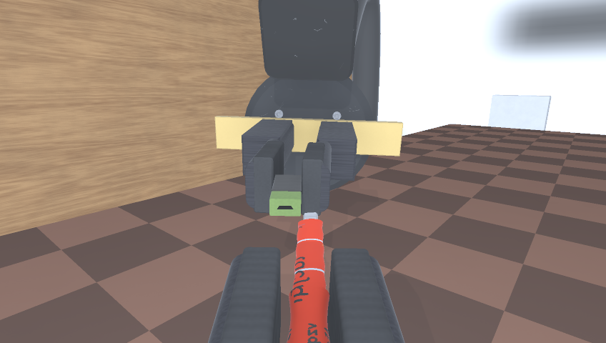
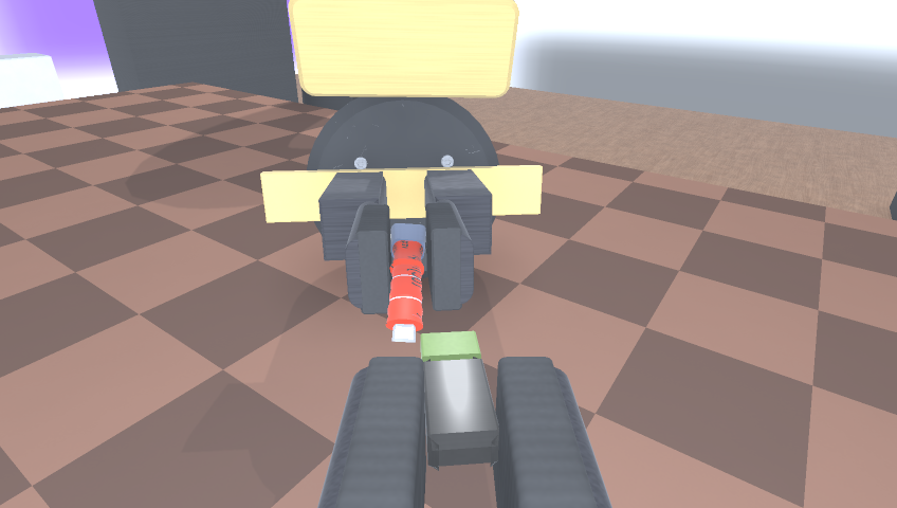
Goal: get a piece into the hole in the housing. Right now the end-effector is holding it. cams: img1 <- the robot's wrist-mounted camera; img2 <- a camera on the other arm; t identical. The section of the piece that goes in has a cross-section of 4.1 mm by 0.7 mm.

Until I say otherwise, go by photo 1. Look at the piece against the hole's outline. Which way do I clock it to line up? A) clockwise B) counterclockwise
A

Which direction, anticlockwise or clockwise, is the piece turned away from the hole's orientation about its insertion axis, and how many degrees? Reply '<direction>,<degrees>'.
anticlockwise,6

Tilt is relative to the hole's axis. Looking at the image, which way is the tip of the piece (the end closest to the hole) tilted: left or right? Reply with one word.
right

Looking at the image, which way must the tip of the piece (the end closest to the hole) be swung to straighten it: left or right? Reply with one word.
left

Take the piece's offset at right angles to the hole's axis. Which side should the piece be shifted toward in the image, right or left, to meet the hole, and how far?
Left, 7.4 mm

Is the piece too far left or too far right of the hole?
right

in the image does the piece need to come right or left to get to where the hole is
left

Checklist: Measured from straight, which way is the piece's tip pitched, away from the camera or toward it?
The tip is pitched 5° toward the camera.
